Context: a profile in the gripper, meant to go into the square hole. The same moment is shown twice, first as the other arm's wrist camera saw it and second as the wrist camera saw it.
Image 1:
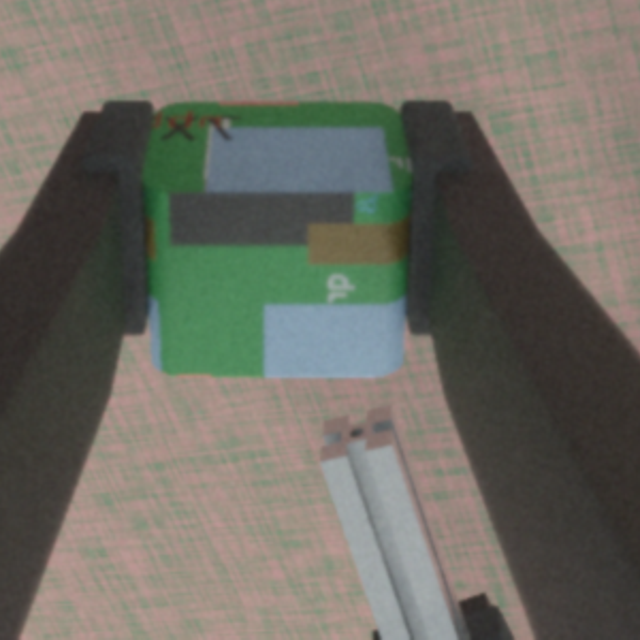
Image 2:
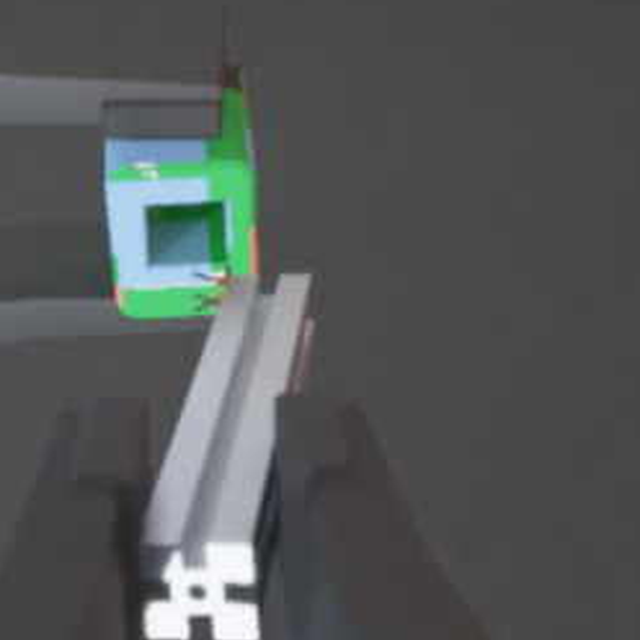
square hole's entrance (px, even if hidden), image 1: (292, 321)
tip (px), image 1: (356, 432)
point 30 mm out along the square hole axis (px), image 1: (291, 511)
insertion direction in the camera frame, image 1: [0.00, -0.93, -0.38]
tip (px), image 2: (272, 311)
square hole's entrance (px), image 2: (187, 236)
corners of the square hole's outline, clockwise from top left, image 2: (144, 206), (226, 202), (228, 264), (148, 268)
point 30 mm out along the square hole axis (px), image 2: (195, 387)
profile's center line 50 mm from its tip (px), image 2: (213, 533)
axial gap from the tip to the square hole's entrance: 26.2 mm
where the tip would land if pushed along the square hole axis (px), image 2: (257, 182)
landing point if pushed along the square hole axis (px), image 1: (361, 271)

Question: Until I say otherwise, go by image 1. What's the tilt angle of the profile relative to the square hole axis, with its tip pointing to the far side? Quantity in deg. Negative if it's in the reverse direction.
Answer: 10

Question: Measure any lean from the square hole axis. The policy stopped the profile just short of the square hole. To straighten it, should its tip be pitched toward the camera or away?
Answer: Its tip should be pitched toward the camera.

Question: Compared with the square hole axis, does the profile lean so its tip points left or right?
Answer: left

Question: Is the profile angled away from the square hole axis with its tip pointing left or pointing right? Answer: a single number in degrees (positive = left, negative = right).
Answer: 19

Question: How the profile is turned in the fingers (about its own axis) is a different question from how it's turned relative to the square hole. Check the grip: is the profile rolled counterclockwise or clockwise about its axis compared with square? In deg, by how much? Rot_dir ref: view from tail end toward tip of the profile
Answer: counterclockwise, 3°

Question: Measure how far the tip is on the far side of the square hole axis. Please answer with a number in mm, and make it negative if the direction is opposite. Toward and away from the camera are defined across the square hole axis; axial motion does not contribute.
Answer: 10.6

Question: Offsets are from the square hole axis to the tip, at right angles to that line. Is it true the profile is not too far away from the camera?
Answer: No

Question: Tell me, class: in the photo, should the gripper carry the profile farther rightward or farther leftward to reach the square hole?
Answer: It should carry it farther leftward.

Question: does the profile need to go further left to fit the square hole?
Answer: yes

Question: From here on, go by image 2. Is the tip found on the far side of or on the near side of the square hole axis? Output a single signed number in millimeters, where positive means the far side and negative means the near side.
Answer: -8.6

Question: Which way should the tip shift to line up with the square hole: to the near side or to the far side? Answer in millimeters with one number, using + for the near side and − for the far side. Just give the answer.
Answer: -8.6
